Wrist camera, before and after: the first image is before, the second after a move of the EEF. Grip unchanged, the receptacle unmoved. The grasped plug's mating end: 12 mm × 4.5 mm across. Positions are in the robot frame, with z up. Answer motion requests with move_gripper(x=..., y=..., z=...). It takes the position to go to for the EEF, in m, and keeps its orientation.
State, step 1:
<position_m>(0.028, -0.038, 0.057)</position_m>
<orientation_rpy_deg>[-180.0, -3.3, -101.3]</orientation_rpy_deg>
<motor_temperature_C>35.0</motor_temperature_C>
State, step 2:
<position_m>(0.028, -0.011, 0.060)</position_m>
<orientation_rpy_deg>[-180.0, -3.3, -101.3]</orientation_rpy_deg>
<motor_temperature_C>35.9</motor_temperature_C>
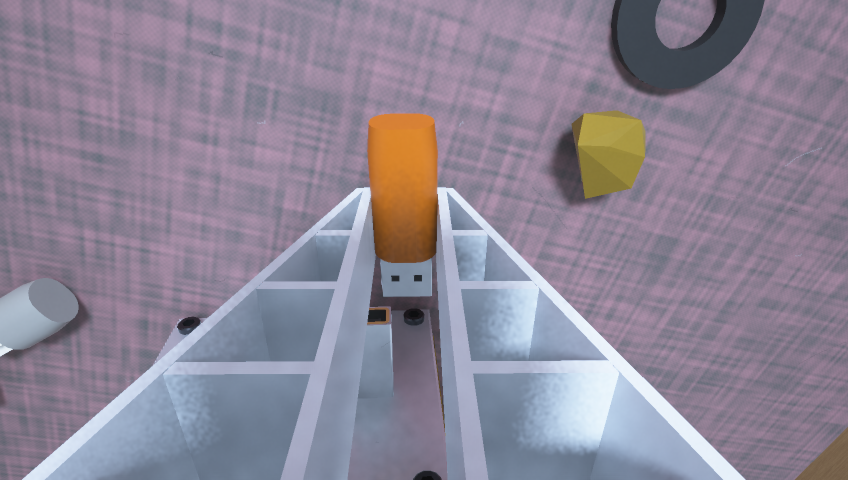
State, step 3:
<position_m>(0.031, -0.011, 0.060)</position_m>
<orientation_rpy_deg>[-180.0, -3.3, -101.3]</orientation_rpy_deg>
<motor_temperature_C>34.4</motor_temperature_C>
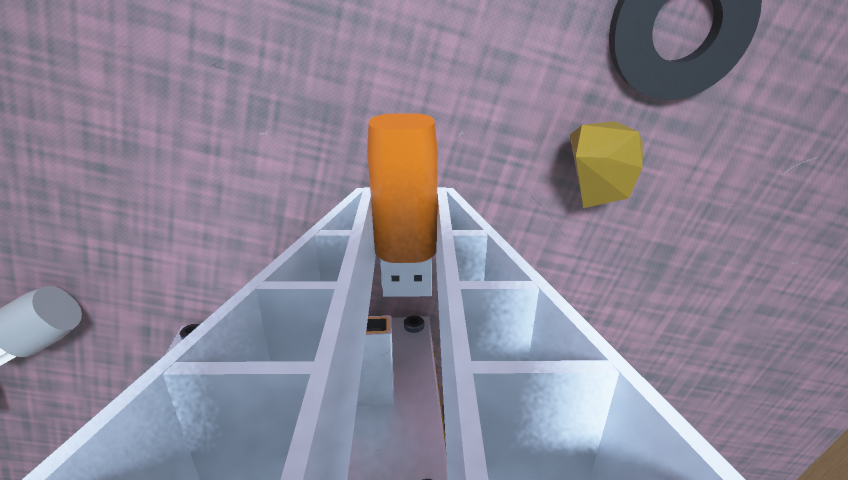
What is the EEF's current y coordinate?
-0.011 m
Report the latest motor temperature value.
34.4 C
